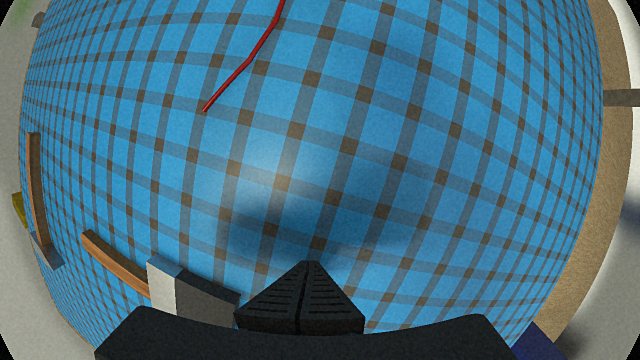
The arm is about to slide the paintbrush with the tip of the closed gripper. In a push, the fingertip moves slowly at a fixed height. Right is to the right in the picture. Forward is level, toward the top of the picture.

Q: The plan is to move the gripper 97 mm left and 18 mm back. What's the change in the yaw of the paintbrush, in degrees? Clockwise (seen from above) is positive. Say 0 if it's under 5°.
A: 0

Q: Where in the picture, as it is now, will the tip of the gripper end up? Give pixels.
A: [174, 275]
